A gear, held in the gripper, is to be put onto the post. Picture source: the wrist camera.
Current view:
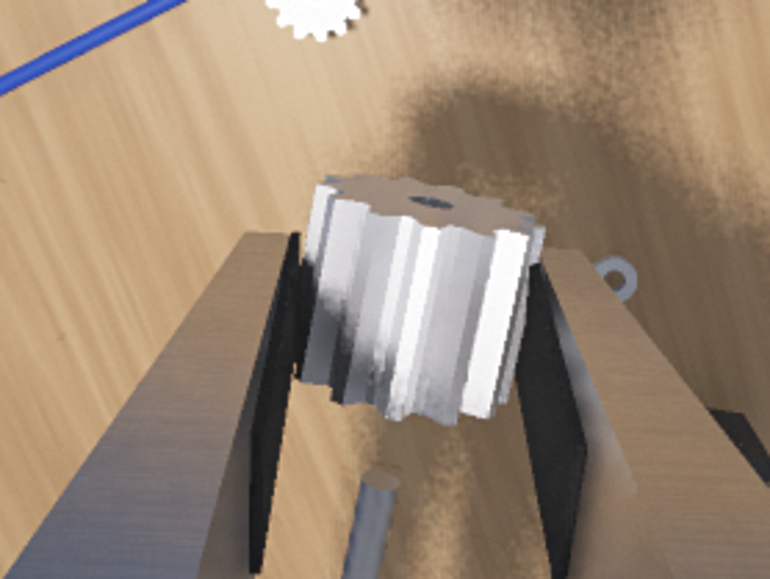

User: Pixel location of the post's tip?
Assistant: (380, 480)

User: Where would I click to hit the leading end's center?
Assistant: (396, 374)

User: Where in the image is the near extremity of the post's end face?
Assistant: (378, 489)

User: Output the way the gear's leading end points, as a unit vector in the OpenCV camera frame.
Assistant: [-0.19, 0.97, 0.15]

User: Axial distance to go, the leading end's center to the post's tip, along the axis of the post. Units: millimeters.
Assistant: 12 mm

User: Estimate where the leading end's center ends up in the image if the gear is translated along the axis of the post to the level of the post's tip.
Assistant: (378, 463)

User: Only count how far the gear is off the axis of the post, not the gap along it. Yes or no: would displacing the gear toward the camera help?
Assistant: Yes

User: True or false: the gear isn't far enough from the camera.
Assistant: False

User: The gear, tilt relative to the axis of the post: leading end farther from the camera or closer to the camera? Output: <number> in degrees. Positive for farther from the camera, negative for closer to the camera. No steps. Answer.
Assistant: 0.0

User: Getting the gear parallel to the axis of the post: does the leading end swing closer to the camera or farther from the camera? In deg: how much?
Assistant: 0.0°

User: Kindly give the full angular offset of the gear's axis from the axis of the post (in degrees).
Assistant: 0.0°
